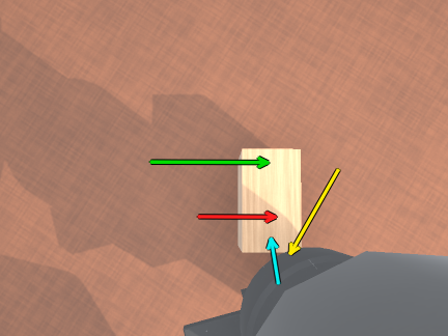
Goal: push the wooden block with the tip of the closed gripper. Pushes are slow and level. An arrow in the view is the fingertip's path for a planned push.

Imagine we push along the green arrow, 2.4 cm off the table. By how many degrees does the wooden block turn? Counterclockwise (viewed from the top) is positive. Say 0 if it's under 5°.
-47
